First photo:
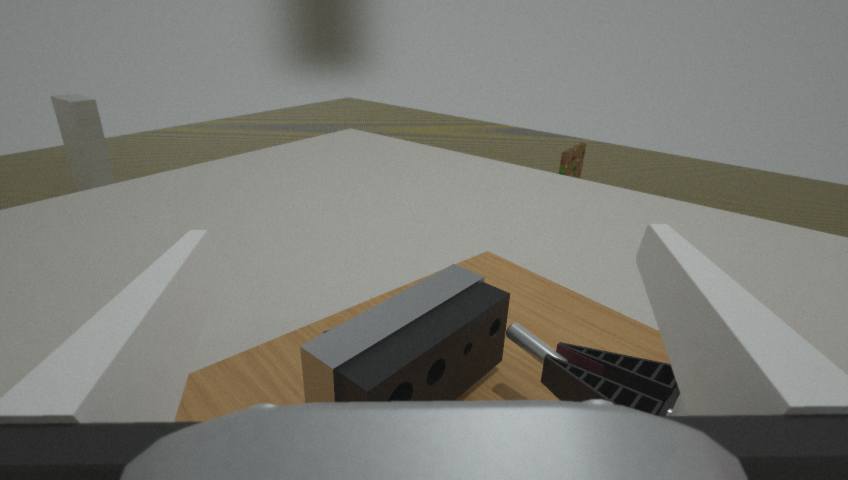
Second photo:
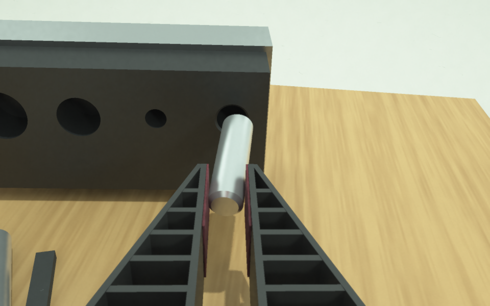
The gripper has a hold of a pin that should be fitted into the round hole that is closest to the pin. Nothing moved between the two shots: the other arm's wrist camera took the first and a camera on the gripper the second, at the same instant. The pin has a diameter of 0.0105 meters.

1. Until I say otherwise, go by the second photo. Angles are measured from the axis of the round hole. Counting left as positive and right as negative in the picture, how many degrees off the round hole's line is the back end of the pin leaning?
7°

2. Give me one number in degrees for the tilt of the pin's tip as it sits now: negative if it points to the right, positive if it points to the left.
-7°

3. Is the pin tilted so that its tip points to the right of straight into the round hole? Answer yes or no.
yes

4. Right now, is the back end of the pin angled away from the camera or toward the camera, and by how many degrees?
Away from the camera, 9 degrees

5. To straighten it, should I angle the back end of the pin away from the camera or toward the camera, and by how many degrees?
Toward the camera, 9 degrees

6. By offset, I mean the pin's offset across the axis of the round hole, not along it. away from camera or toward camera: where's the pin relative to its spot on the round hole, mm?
toward camera, 2.9 mm

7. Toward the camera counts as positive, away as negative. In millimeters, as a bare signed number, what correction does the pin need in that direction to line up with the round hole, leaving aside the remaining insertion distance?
-2.9

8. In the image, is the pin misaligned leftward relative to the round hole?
No

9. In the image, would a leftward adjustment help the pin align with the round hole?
Yes
